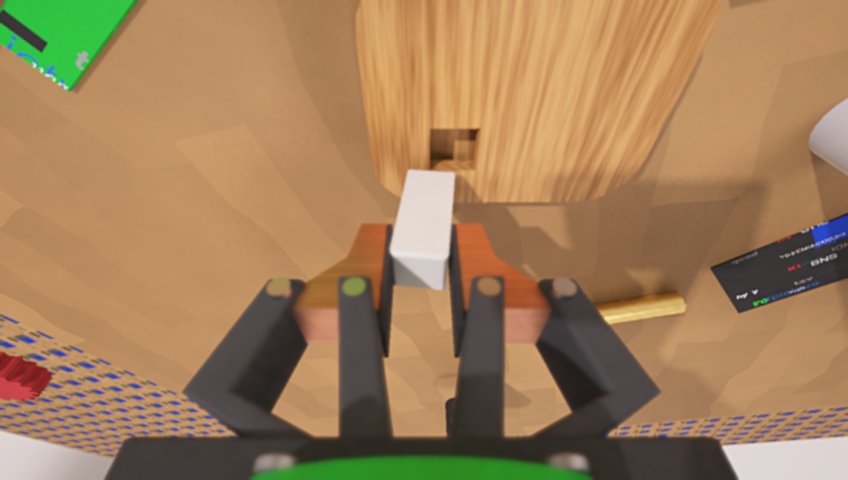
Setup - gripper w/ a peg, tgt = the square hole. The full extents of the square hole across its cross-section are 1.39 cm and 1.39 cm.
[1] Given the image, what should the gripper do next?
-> Tilt the peg's rear end 6.4 degrees to the right, pivoting on its leading end. Shift the peg 7 mm to the right and 11 mm nearer to the camera. Then guide it straight in.
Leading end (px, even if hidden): x=431, y=188
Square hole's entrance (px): x=453, y=150
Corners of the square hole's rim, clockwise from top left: x=429, y=128, x=480, y=128, x=475, y=170, x=429, y=170
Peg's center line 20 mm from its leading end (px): x=424, y=234
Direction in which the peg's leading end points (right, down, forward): [0.11, -0.73, 0.68]
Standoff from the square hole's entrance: 2 mm
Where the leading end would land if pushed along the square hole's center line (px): x=431, y=183
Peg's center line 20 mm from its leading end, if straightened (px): x=432, y=234
